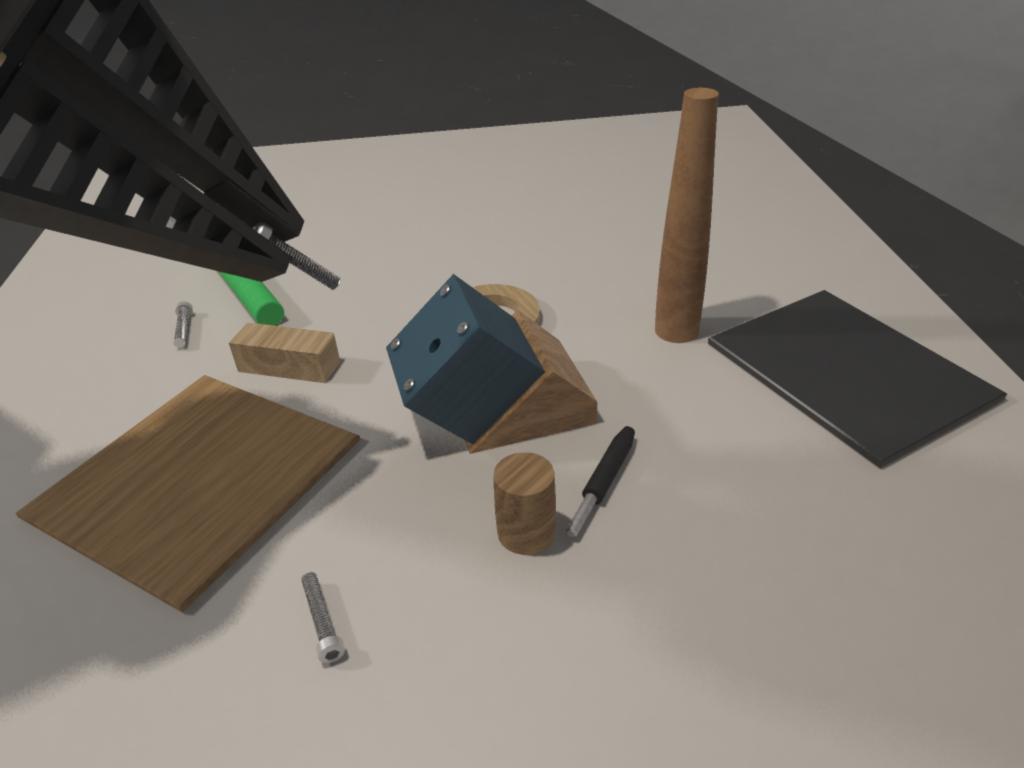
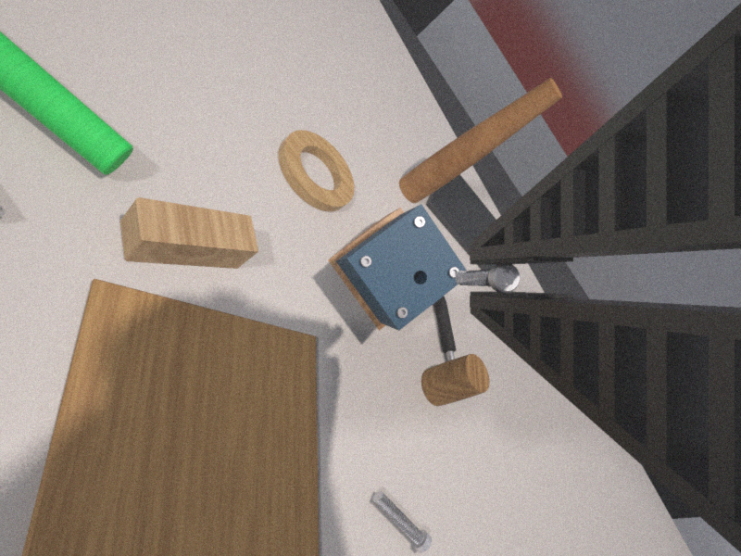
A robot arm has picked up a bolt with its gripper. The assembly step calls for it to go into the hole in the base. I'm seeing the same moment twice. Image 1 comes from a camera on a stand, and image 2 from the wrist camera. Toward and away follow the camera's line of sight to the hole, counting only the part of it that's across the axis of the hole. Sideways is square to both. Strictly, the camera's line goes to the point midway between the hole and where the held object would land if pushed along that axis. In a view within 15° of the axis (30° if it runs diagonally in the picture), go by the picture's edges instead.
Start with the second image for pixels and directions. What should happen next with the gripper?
It's lined up and straight, so slide it straight in.
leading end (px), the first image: (336, 283)
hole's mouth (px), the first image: (434, 345)
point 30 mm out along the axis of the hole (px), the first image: (367, 303)
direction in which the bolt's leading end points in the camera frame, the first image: [0.68, 0.44, 0.59]
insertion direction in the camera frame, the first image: [0.68, 0.44, 0.59]
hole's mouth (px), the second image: (420, 277)
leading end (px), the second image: (461, 277)
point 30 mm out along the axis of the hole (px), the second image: (447, 277)
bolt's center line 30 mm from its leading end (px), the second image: (507, 277)
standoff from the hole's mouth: 42.8 mm
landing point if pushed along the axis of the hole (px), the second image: (420, 278)
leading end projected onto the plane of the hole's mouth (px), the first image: (434, 346)
